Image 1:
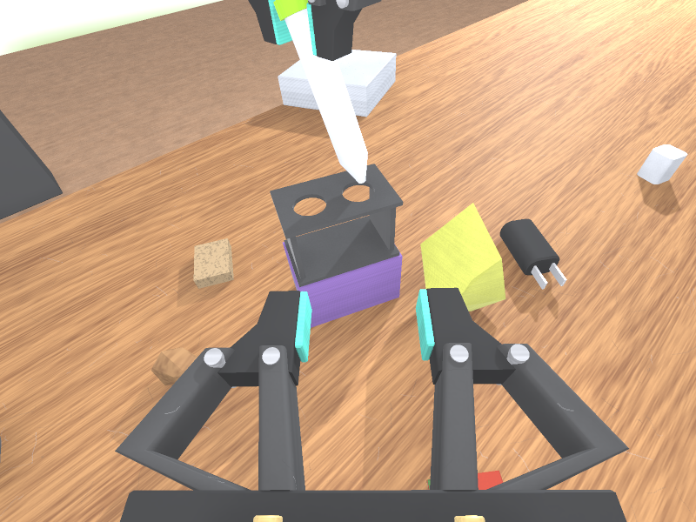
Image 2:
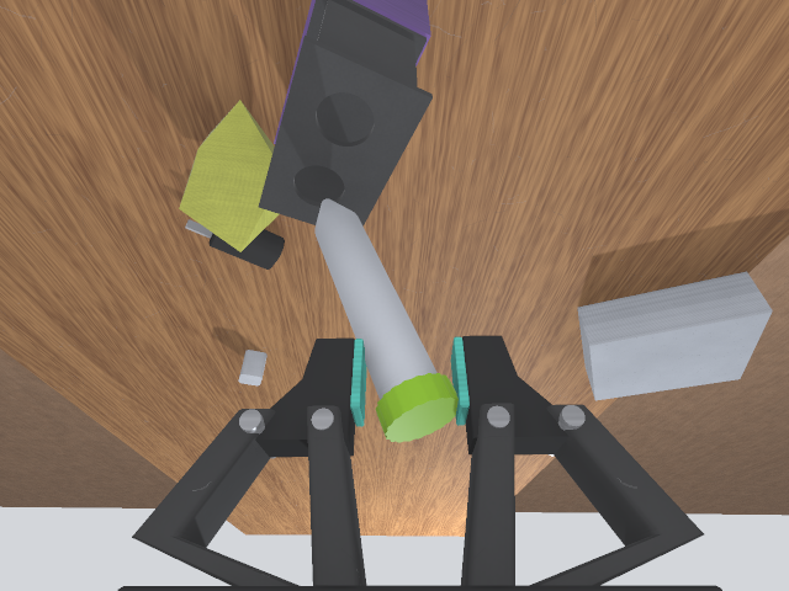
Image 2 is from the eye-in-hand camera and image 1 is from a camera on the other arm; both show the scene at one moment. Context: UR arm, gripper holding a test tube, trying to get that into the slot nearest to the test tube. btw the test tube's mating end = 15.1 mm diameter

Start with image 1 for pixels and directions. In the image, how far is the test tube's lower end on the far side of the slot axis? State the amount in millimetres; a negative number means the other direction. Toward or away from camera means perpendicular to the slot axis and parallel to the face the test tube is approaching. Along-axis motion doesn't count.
5

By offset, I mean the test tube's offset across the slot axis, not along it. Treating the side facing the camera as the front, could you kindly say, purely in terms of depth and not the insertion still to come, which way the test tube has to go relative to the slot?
Toward the front

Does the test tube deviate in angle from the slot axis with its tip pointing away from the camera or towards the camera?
Towards

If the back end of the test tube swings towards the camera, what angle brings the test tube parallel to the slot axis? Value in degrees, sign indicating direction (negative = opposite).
14

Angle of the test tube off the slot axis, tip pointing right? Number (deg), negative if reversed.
16

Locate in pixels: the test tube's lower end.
(362, 181)

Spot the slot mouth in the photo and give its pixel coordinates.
(358, 191)

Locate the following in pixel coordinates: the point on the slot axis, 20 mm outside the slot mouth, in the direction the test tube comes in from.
(356, 157)

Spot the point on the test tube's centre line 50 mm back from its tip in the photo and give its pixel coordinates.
(326, 82)

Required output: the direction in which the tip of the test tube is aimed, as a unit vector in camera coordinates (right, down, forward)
[0.33, 0.78, 0.53]

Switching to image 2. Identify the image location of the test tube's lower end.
(326, 203)

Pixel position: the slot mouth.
(319, 187)

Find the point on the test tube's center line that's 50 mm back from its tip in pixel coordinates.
(374, 309)

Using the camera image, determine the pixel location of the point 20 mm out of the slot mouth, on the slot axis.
(312, 228)

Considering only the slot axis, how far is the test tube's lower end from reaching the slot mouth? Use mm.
2 mm

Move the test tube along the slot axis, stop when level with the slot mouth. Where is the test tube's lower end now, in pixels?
(327, 199)

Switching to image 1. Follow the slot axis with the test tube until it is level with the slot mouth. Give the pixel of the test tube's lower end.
(362, 185)

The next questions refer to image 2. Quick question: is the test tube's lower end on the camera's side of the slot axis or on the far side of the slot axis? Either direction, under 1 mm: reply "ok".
Far side

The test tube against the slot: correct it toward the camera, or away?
toward the camera

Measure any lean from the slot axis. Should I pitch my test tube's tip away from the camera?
No.

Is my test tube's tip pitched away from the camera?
Yes.
